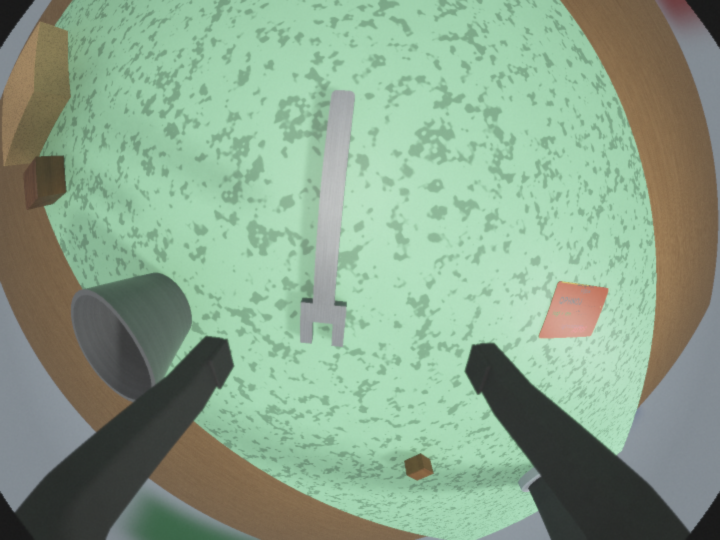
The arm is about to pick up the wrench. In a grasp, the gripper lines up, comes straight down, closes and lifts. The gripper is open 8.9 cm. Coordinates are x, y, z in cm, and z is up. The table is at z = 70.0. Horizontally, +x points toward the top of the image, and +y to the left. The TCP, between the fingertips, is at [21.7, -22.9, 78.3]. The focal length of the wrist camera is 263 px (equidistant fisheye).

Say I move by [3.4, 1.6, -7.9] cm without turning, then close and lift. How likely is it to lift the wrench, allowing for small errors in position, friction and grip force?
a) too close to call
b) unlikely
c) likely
c

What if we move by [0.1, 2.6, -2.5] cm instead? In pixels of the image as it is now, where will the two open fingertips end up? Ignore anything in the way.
[204, 316] and [391, 326]

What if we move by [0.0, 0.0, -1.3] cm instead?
[243, 335] and [456, 340]
